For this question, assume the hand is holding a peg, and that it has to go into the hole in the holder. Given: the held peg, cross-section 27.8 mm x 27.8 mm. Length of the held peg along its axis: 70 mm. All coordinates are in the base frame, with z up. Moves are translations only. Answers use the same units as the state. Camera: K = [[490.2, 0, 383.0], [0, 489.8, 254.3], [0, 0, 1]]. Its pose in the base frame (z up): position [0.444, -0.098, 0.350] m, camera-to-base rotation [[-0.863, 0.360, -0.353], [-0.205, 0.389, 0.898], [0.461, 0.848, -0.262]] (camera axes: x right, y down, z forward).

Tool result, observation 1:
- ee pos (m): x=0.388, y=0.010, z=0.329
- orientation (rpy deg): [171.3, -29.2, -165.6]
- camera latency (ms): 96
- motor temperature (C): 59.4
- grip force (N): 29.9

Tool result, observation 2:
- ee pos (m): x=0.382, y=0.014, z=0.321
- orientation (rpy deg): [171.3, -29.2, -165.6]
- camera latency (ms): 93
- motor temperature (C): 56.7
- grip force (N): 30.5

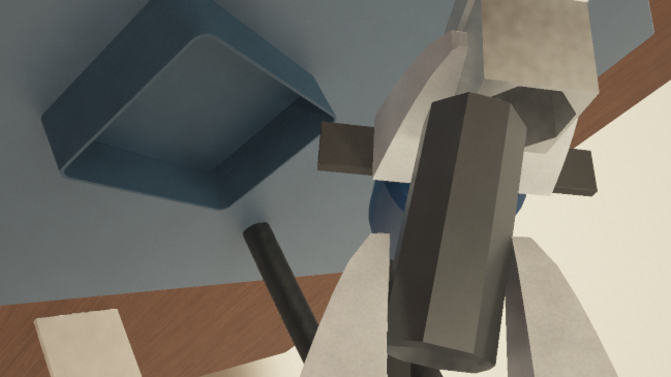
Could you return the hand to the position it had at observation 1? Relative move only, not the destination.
x=0.006, y=-0.004, z=0.008

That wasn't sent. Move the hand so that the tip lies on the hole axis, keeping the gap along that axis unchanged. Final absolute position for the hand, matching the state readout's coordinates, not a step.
x=0.366, y=0.022, z=0.329

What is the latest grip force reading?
30.5 N

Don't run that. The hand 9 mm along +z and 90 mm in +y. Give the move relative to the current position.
x=0.000, y=0.090, z=0.009
